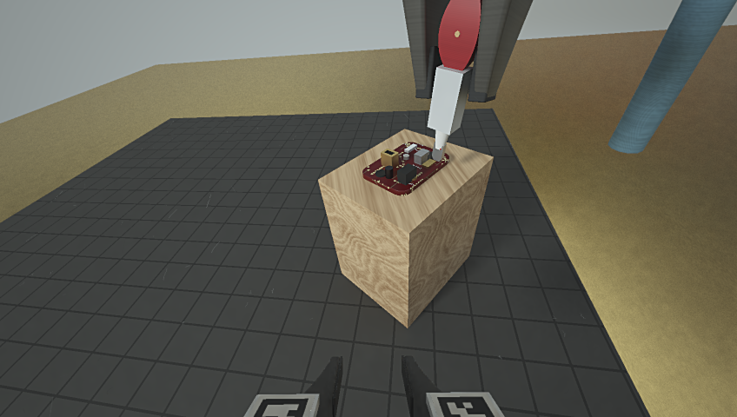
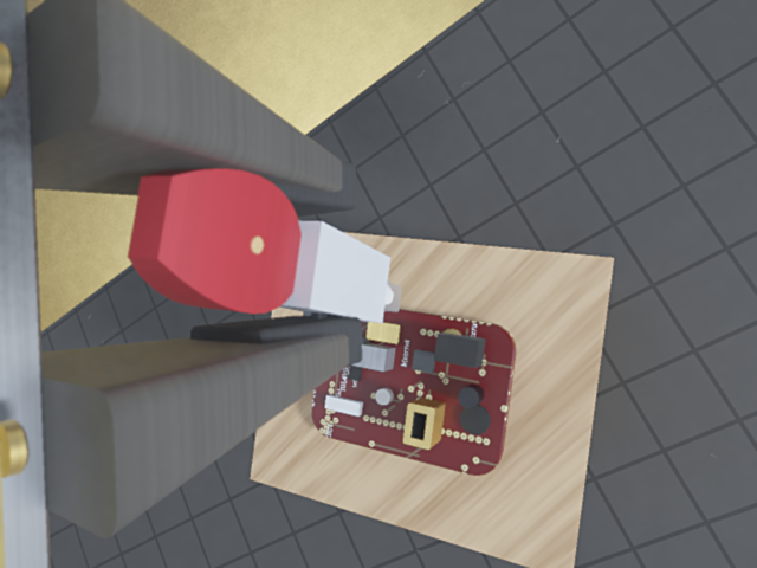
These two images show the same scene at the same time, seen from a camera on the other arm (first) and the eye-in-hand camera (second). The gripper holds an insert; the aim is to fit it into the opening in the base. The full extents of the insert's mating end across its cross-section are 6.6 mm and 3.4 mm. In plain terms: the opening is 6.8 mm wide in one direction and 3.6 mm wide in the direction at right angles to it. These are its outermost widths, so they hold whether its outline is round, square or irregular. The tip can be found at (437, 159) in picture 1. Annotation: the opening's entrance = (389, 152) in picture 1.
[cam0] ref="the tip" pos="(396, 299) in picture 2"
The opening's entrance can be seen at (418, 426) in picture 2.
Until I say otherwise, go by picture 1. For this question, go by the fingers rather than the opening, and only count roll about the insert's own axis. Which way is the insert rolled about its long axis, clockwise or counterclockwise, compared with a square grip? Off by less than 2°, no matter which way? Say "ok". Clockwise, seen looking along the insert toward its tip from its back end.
Clockwise
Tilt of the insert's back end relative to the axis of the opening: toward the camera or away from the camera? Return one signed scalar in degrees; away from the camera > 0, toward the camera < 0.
-3
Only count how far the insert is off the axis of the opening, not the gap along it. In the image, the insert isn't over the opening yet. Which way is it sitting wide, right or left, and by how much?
Right, 31 mm
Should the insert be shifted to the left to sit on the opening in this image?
Yes
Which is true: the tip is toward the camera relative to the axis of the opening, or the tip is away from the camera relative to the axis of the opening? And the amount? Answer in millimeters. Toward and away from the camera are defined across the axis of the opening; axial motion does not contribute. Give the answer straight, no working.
Toward, 10 mm
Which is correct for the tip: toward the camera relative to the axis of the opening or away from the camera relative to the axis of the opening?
Toward
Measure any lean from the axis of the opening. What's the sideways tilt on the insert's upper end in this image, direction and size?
Right, 5°
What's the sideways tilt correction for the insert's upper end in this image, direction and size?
Left, 5°
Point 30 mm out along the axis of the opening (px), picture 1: (387, 108)
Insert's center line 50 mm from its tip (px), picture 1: (453, 76)
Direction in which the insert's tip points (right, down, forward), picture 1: [0.01, 0.71, 0.70]
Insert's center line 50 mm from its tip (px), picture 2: (297, 266)
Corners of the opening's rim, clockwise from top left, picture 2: (413, 411), (427, 414), (424, 441), (410, 437)
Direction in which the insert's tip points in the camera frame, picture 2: [0.38, 0.15, 0.91]
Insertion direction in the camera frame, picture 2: [0.38, 0.05, 0.92]
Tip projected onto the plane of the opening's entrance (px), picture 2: (397, 299)
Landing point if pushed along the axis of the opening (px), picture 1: (437, 160)
